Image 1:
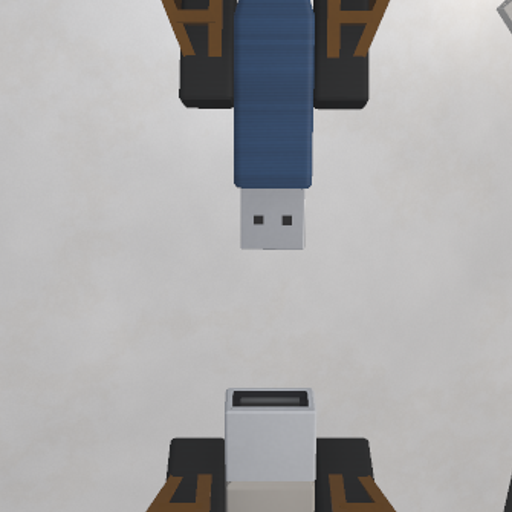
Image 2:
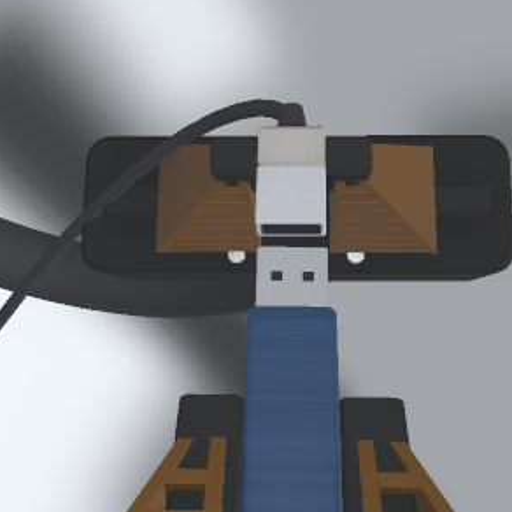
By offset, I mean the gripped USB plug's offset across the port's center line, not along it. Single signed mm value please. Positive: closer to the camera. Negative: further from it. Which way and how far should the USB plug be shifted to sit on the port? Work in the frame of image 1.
26.2
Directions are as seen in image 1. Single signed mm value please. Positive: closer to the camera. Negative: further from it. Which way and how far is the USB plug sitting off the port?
-26.2
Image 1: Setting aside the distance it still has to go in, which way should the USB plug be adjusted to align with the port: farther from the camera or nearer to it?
Nearer
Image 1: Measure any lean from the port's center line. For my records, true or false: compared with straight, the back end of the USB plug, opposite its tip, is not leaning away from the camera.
False
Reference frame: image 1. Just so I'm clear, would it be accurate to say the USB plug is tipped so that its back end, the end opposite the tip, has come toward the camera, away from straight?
No
